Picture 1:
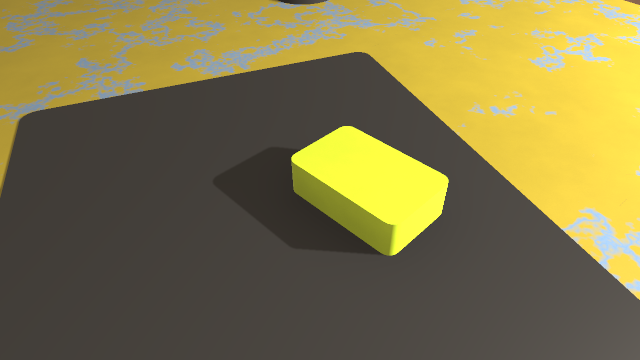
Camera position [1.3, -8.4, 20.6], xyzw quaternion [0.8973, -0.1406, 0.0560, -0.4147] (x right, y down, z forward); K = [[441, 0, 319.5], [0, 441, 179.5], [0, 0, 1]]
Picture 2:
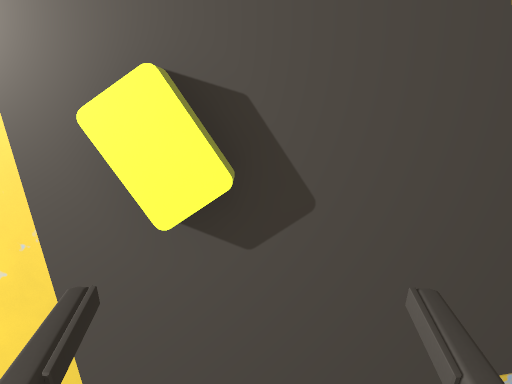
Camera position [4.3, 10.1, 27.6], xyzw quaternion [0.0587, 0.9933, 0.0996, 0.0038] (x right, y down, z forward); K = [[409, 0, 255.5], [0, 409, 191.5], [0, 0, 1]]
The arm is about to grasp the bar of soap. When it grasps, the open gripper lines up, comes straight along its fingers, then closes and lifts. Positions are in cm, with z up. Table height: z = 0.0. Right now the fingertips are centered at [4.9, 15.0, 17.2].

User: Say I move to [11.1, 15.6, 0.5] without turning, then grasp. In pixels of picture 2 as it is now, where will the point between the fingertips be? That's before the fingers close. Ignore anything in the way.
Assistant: [164, 202]

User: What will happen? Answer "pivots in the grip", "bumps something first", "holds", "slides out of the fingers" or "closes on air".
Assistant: slides out of the fingers
